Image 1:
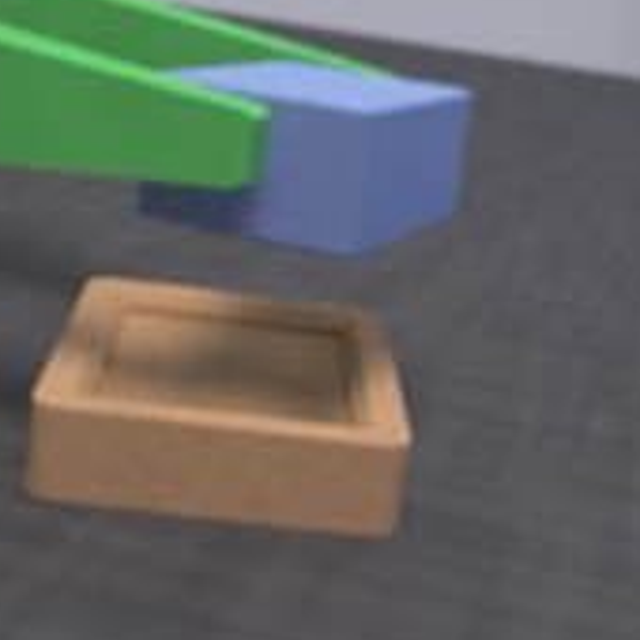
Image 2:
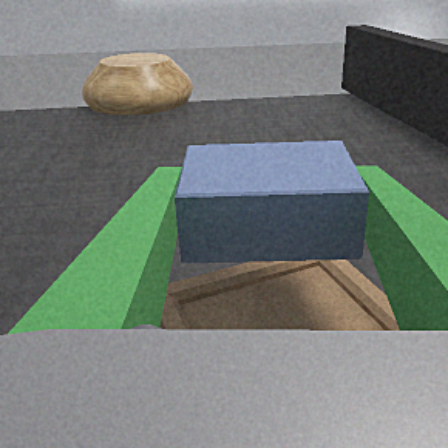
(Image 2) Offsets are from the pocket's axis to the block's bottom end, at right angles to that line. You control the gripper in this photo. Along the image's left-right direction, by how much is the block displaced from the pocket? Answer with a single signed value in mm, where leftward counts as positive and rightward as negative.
+3.9 mm

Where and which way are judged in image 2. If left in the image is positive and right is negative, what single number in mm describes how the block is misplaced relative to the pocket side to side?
+3.9 mm

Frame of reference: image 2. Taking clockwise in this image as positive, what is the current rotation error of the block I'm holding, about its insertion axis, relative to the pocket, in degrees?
+24°

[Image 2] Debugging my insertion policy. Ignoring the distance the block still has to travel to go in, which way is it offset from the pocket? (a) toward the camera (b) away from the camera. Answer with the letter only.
b

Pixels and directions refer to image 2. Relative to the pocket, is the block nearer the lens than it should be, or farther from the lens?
Farther

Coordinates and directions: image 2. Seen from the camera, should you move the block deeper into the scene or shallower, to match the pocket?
Shallower
